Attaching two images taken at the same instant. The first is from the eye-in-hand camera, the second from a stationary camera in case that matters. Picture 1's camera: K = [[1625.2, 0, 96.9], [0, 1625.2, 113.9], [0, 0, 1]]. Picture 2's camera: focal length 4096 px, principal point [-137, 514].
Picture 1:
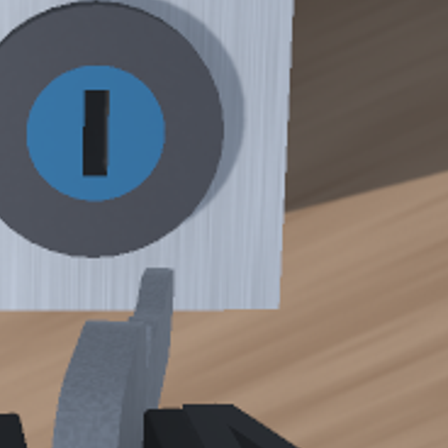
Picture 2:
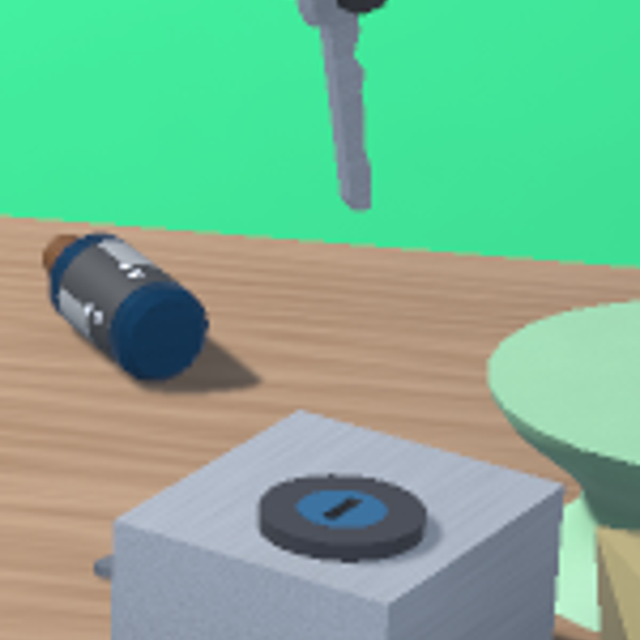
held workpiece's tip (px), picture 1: [160, 284]
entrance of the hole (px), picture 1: [95, 133]
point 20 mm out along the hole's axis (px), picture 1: [112, 179]
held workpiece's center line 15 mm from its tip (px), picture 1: [143, 353]
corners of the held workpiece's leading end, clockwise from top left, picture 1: [147, 267], [174, 268], [173, 302], [146, 300]
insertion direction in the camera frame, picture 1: [-0.08, -0.20, 0.98]
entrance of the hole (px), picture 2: [342, 508]
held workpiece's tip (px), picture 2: [362, 209]
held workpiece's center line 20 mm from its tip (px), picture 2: [347, 86]
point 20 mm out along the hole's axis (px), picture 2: [348, 396]
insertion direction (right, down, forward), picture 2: [0.00, 0.91, 0.42]
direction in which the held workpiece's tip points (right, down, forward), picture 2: [0.15, 0.94, 0.31]
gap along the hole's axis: 52.5 mm
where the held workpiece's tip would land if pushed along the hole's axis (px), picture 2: [345, 509]
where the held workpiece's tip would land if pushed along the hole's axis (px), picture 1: [102, 133]
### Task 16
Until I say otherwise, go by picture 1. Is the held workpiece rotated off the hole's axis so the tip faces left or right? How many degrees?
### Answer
11 degrees right
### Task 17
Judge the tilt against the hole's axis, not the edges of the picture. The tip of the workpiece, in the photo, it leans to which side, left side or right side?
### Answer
right
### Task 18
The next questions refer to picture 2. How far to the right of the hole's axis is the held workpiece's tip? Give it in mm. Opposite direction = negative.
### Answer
0.6
